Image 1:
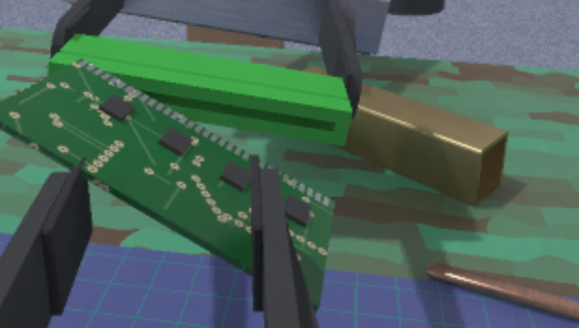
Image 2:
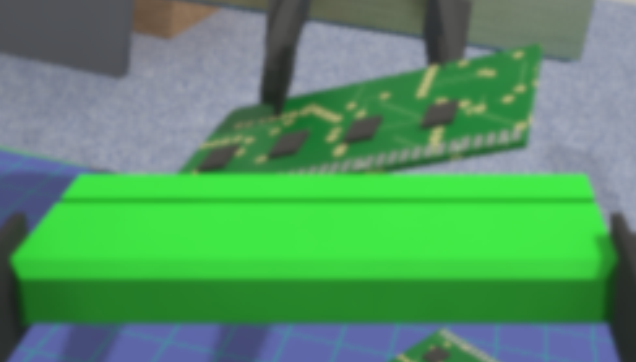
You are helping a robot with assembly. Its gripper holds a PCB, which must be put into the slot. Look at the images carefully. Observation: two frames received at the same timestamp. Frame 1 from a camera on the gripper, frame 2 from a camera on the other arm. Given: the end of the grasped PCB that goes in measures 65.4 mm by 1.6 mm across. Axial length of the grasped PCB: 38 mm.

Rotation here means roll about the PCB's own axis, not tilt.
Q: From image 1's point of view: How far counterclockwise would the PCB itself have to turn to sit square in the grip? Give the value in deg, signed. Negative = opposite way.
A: 28
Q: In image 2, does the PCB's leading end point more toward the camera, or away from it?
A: Toward
